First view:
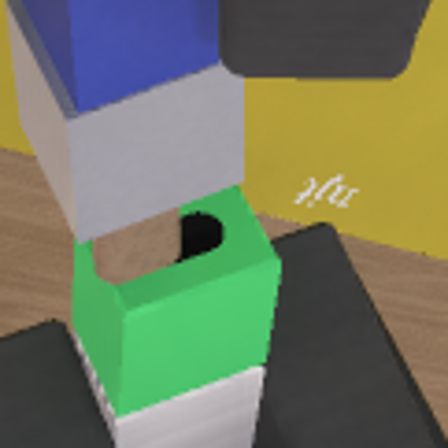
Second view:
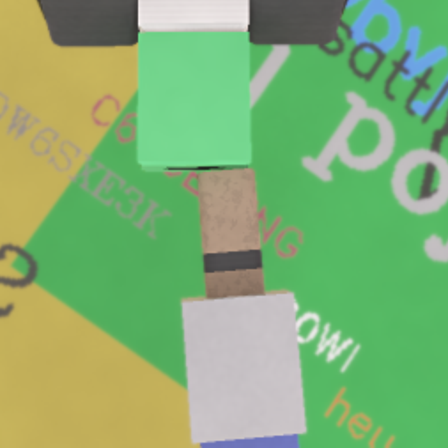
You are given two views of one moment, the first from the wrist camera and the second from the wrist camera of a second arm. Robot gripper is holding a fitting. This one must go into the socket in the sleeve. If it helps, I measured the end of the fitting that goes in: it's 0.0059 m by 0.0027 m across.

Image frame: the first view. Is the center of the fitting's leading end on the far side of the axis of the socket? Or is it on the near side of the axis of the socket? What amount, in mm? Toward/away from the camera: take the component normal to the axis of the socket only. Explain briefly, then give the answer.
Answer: The first view: leading end at (137, 258), socket at (178, 240)
The second view: leading end at (225, 171), socket at (194, 168)
Let g be the gap along the axis, d the offset away from the first view's camera, and s the offset to the right in the first view
s ≈ -2.5 mm
In the first view it looks -1.5 mm out along the axis: 0.54 g + 0.84 d + 0.01 s = -1.5
In the second view it looks 0.3 mm out along the axis: 1.0 g + 0.08 d - 0.04 s = 0.3
Solving: g = 0.4 mm, d = -2.0 mm
Final answer: 2.0 mm to the near side
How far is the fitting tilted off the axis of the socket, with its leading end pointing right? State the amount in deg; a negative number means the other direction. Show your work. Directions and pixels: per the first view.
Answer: Leading end at (137, 258)
20 mm back along its center line: (126, 79)
If it were straight, that would be at (151, 76)
The difference has a component of 24.2 px left
At about 17.21 px/mm, that's 24.2 / 17.21 = 1.4 mm
Its back end leans asin(1.4 / 20) = 4° that way, so its leading end points right
Final answer: +4
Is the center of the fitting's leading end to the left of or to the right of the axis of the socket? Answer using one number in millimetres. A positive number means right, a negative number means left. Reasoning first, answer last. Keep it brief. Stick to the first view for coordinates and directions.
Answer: Leading end at (137, 258), socket at (178, 240)
Gap along the axis ≈ 0.3 mm
Pushed straight in, it lands at (137, 261)
Its miss has a component of 38.7 px left
Scale that way ≈ 15.37 px/mm
Offset = 38.7 / 15.37 = 2.5 mm
Final answer: -2.5
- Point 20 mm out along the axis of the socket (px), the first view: (196, 57)
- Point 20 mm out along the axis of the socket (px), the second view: (196, 372)
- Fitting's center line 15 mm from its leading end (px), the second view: (237, 322)
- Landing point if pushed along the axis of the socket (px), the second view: (225, 167)
